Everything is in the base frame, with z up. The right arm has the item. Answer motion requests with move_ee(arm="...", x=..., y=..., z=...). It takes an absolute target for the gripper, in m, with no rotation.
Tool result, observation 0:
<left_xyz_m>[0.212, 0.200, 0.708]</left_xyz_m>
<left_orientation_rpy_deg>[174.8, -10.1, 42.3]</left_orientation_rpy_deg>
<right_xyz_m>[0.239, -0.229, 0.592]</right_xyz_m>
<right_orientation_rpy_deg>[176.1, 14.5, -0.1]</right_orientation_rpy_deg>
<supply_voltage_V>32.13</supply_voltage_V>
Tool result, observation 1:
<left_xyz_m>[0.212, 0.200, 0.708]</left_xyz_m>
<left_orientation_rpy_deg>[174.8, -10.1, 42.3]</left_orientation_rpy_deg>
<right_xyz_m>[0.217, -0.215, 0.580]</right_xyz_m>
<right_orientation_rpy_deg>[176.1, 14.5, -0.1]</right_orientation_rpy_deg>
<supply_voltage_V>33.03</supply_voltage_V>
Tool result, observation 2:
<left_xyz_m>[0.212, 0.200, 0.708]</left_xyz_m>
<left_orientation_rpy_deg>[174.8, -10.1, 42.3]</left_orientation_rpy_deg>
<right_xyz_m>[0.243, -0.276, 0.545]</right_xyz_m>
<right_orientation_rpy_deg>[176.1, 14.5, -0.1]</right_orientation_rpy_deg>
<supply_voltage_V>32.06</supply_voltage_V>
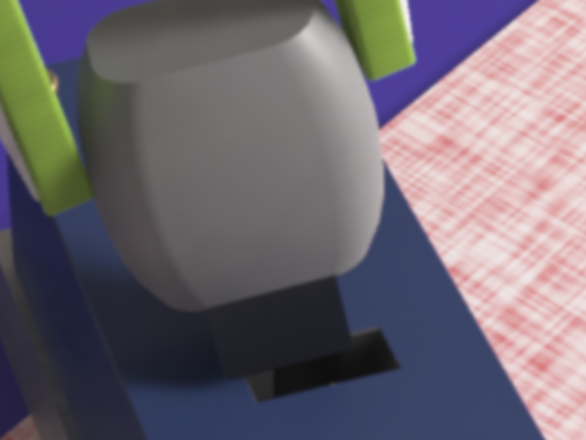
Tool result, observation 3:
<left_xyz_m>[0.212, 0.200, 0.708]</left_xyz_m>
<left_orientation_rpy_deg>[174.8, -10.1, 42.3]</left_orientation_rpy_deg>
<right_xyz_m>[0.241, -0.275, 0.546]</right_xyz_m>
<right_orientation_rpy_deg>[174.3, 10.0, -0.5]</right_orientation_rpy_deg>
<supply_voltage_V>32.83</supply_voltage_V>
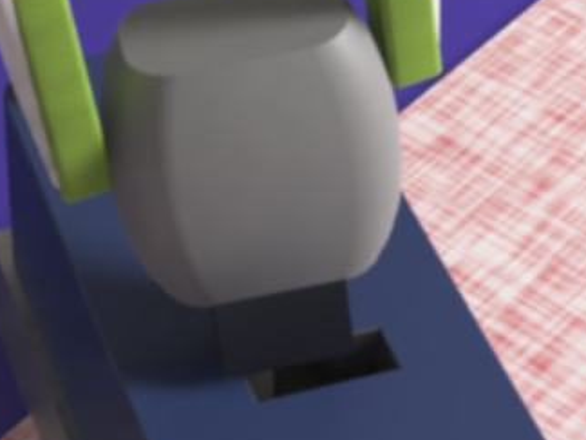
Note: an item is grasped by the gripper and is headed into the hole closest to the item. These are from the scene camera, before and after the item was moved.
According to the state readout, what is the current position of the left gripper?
[0.212, 0.200, 0.708]
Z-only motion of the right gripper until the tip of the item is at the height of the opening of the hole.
move_ee(arm="right", x=0.241, y=-0.275, z=0.544)
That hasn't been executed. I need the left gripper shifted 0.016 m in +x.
move_ee(arm="left", x=0.228, y=0.200, z=0.708)
